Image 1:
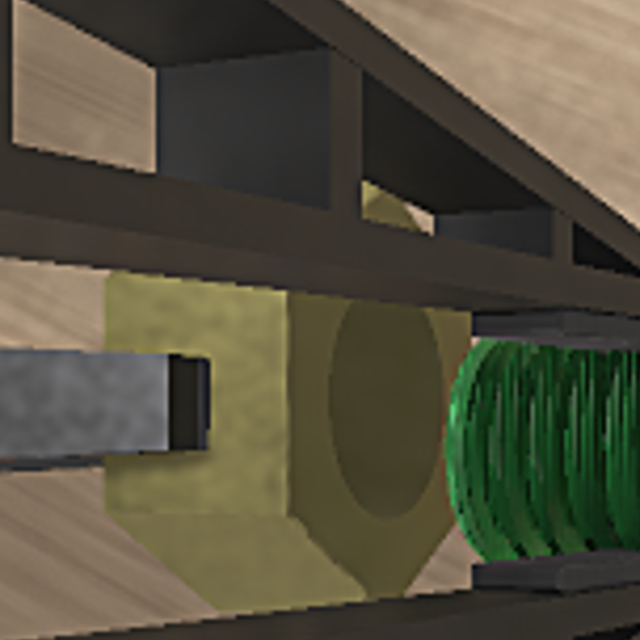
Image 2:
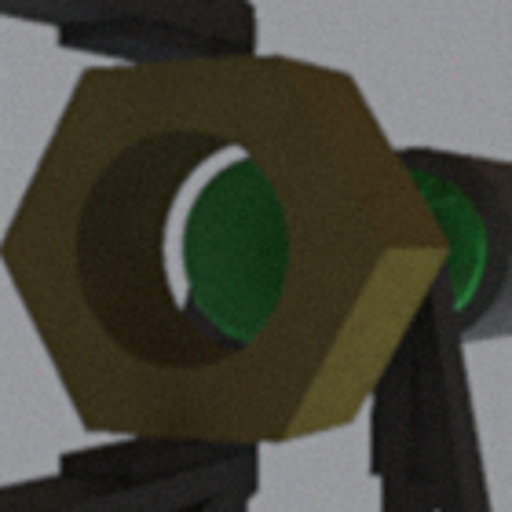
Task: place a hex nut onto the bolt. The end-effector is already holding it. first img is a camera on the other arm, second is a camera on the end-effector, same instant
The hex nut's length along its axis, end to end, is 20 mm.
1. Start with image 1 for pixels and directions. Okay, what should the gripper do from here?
Shift the hex nut 5.0 mm toward the bottom of the picture. Then slide it straight on.
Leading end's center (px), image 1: [390, 399]
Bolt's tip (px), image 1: [494, 448]
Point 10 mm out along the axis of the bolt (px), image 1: [404, 448]
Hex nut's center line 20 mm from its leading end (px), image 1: [221, 400]
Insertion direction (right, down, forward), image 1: [0.93, 0.00, -0.36]
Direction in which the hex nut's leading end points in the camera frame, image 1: [0.93, 0.00, -0.36]
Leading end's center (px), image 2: [260, 248]
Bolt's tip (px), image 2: [262, 248]
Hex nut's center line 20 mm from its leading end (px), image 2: [180, 249]
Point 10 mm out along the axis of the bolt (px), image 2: [227, 248]
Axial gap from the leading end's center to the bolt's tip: 11.6 mm
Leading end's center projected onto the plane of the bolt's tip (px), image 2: [300, 249]
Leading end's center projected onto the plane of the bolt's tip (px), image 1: [494, 398]
